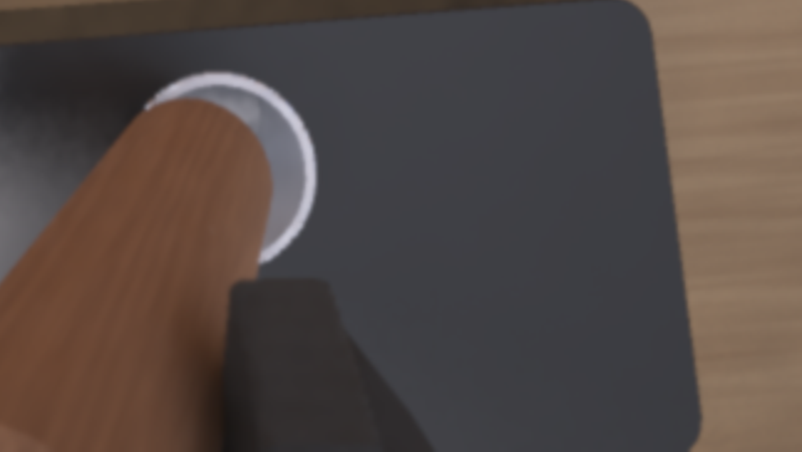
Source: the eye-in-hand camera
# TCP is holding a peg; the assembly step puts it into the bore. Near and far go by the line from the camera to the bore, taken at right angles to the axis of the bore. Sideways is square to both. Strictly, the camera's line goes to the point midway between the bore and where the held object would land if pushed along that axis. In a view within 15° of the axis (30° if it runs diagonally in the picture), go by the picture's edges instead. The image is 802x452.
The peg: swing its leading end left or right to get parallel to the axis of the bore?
Left

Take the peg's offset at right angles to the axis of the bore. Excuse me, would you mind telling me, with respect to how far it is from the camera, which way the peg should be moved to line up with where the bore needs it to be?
Farther from the camera

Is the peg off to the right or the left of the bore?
It's off to the left.

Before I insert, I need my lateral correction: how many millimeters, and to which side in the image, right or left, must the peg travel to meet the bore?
3.7 mm, right

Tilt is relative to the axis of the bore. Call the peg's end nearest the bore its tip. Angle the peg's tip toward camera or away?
toward

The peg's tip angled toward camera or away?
away

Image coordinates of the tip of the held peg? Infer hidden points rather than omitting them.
[193, 174]

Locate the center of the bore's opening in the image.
[220, 173]

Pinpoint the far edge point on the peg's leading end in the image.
[222, 238]

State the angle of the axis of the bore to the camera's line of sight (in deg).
19 degrees

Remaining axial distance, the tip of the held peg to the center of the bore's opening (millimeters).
2.8 mm

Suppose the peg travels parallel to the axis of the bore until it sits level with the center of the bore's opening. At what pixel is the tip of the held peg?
[191, 168]

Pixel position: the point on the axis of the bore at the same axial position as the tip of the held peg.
[223, 179]
